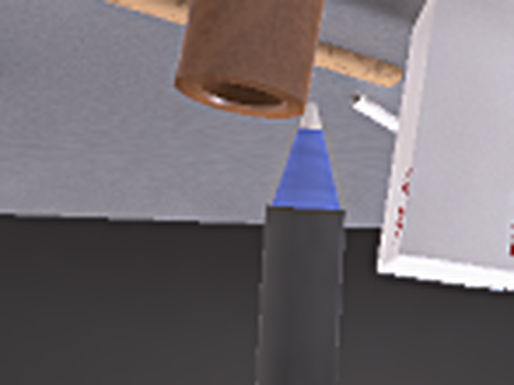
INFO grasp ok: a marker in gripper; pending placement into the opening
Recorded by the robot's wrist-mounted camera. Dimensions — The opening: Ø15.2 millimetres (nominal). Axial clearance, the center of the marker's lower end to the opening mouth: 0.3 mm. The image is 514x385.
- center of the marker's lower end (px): (311, 103)
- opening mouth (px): (241, 97)
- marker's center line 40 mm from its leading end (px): (300, 316)
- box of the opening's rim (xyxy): [199, 83, 281, 111]
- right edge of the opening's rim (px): (282, 106)
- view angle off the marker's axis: 84°
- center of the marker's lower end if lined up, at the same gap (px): (241, 99)
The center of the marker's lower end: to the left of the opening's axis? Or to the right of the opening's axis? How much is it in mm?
right, 13 mm
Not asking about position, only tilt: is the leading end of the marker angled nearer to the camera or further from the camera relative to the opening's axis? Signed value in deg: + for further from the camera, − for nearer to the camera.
-10
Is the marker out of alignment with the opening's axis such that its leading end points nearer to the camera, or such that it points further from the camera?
nearer
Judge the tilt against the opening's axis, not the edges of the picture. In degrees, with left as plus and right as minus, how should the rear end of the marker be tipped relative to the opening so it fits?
+7°
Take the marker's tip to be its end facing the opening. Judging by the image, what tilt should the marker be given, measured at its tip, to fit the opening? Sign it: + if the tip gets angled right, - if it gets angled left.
7°
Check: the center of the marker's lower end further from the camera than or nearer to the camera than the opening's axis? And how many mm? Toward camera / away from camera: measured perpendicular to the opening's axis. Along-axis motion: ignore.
Can't tell exactly from this view: probably between 15 mm nearer and 4 mm nearer. I'd look again from closer, or from another side.
